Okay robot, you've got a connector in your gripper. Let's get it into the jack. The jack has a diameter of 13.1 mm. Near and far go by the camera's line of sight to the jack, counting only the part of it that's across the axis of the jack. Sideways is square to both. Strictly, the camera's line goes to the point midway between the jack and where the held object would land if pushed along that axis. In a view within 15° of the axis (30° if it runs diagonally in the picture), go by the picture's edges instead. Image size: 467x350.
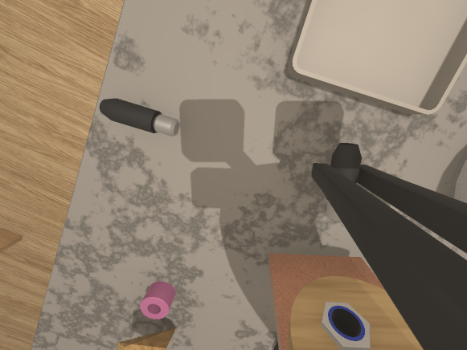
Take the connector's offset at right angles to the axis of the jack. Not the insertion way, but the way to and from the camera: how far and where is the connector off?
40.4 mm too far from the camera
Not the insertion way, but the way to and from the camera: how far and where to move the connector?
40.4 mm closer to the camera
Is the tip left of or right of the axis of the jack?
left
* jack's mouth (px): (345, 321)
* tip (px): (335, 218)
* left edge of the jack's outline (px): (331, 314)
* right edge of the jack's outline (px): (361, 330)
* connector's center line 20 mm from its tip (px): (340, 190)
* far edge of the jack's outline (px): (347, 310)
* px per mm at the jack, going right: 2.6
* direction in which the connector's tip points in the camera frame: [-0.01, 0.96, 0.28]
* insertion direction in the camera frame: [-0.02, 0.96, 0.28]
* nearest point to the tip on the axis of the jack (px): (358, 269)
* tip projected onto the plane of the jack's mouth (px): (328, 258)
